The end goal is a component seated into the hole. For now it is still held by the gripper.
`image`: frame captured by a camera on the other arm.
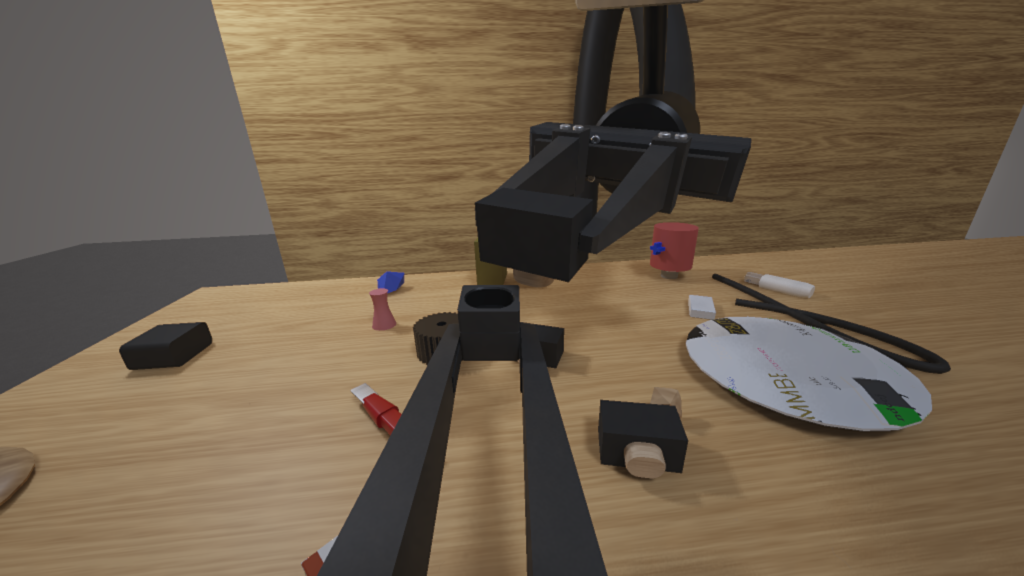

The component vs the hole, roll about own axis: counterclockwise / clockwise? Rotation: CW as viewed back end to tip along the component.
Clockwise
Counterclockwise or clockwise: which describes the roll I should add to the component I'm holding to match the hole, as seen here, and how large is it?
Counterclockwise, 29.8°.
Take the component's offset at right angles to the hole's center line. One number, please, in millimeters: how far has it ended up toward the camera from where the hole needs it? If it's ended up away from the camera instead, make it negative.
-11.9 mm
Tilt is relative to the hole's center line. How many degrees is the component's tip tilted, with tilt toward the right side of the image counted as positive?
2.2°
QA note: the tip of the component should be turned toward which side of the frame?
Left
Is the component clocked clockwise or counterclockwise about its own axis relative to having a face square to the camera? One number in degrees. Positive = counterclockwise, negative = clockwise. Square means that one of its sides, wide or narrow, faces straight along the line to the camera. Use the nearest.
-27.0
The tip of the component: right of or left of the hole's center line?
Right
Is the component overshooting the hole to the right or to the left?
right
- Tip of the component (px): [533, 278]
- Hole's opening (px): [489, 297]
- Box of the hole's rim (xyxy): [465, 287, 513, 307]
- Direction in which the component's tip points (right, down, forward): [0.04, 0.85, 0.53]
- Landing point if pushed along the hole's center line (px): [533, 280]
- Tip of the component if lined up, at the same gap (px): [489, 294]
